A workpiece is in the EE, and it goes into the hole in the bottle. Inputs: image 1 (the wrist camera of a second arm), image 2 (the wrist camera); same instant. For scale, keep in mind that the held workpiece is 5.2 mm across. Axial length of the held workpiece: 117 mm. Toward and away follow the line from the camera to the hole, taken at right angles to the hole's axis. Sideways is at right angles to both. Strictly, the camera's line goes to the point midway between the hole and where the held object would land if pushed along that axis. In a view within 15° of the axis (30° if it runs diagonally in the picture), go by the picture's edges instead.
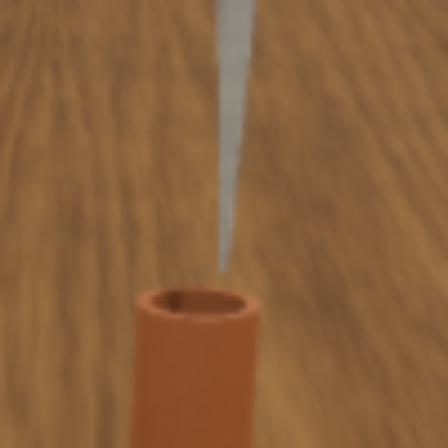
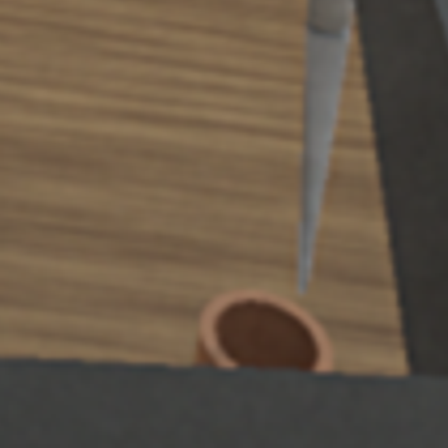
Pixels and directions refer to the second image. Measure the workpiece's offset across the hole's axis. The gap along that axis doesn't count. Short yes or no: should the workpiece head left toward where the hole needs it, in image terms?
Yes
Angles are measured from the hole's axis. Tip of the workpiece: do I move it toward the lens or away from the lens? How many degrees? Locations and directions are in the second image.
Toward the lens, 2°
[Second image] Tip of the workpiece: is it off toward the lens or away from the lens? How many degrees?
Away from the lens, 2°
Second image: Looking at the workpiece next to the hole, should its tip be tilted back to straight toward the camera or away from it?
Its tip should be tilted back toward the camera.
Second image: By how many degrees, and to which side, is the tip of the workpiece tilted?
5° to the right
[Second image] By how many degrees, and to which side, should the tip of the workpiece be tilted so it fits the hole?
5° to the left
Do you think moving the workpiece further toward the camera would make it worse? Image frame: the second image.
No
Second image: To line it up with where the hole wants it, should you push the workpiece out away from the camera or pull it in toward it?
Pull in
